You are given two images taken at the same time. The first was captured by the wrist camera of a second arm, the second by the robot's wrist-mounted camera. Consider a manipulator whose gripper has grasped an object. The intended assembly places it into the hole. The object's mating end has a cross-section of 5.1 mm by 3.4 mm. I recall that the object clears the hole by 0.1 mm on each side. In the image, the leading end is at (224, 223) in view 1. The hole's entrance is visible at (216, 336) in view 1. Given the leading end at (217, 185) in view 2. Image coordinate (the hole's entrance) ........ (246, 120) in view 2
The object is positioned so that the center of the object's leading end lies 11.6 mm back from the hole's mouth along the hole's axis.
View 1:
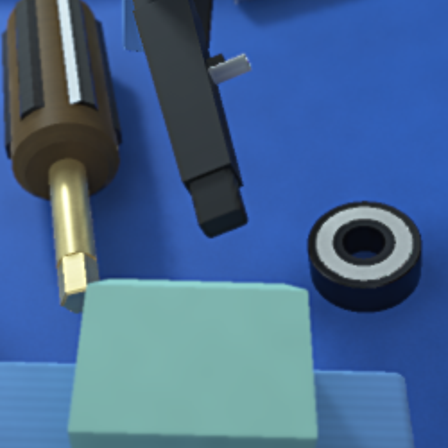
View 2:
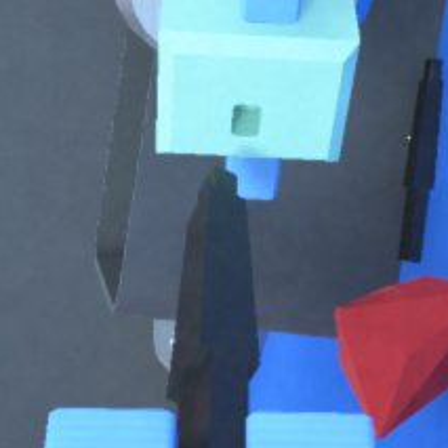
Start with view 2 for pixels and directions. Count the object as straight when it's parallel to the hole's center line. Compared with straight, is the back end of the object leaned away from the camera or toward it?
Toward the camera
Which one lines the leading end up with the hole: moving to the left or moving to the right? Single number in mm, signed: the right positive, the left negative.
3.6
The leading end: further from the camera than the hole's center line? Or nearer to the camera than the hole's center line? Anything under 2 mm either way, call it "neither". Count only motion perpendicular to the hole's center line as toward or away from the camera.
neither
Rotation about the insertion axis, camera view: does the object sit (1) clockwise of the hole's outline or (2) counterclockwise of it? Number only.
1
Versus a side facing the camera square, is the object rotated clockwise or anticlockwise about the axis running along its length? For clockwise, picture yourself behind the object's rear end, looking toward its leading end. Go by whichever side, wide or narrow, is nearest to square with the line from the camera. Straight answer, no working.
Clockwise
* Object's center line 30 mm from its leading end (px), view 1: (174, 40)
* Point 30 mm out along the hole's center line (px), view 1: (218, 124)
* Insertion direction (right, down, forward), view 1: [-0.01, 0.74, -0.67]
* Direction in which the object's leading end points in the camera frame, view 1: [0.20, 0.74, -0.64]
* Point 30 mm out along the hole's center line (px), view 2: (248, 301)
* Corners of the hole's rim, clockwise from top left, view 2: (233, 103), (262, 105), (259, 137), (230, 135)
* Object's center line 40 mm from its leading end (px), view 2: (211, 421)
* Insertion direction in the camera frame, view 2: [0.00, -0.67, 0.74]
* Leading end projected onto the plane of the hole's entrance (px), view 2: (218, 122)
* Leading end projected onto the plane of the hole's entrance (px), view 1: (223, 317)
